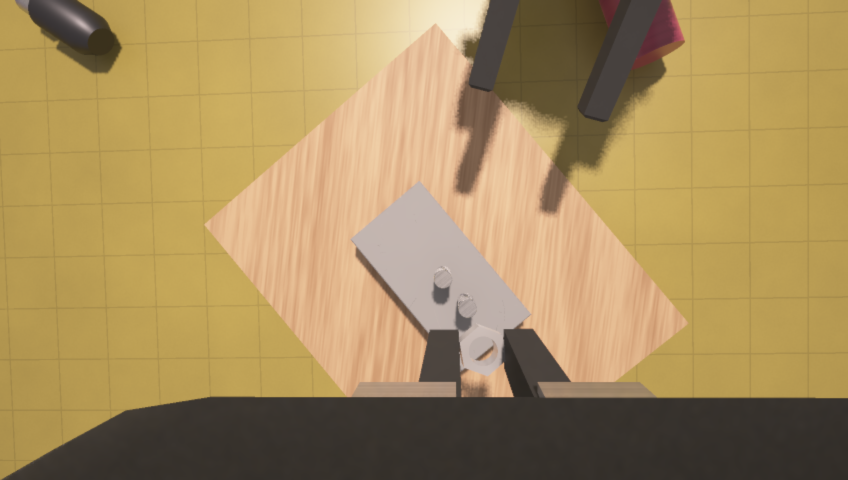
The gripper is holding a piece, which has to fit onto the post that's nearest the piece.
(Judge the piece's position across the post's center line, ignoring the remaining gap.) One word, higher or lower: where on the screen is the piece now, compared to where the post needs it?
lower

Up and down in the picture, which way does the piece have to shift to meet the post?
Up

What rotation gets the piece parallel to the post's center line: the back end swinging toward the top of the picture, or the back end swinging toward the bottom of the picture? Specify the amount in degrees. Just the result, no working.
4.7° down
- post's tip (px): (467, 308)
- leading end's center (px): (479, 346)
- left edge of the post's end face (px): (458, 308)
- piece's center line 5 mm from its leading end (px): (482, 350)
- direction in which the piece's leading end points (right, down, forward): [-0.03, 0.06, 1.00]
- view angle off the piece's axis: 14.0°
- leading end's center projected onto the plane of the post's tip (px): (470, 315)
